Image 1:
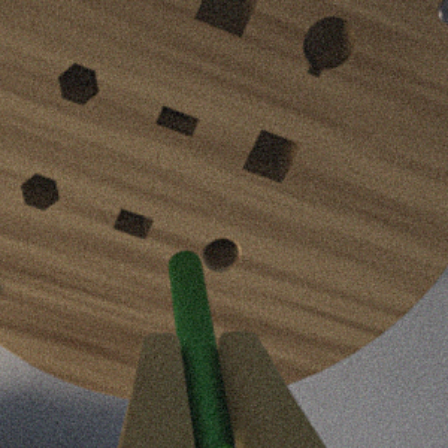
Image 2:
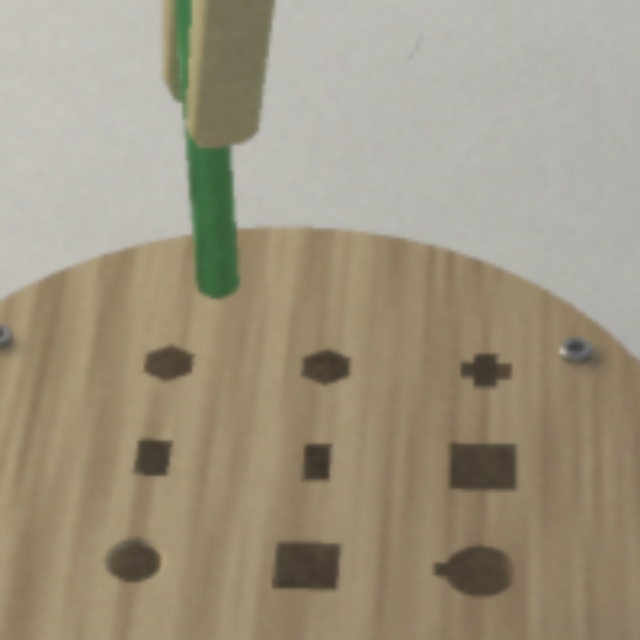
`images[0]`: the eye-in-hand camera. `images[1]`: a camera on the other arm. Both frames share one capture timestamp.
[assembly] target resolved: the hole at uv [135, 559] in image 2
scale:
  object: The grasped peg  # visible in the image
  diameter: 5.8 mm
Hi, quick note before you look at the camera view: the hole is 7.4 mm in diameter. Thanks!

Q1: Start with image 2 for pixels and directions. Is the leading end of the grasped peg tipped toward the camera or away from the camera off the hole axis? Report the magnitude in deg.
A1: 0 degrees
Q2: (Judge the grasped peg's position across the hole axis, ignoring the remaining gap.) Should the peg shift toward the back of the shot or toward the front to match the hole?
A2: Toward the front
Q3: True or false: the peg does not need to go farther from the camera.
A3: True
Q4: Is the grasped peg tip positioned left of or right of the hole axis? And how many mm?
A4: 14.5 mm right
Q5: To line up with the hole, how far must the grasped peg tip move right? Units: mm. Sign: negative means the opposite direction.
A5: -14.5
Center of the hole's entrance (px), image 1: (222, 254)
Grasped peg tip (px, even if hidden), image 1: (184, 264)
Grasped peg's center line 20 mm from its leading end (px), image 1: (194, 326)
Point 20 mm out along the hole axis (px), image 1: (232, 302)
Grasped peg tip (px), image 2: (218, 286)
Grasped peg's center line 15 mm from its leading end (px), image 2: (211, 196)
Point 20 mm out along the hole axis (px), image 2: (123, 454)
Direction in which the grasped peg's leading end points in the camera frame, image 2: [0.05, 0.71, 0.70]
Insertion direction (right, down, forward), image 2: [0.05, 0.71, 0.70]
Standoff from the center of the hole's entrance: 35.3 mm
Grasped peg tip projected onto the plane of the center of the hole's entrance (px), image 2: (231, 478)
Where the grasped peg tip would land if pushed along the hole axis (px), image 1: (172, 181)
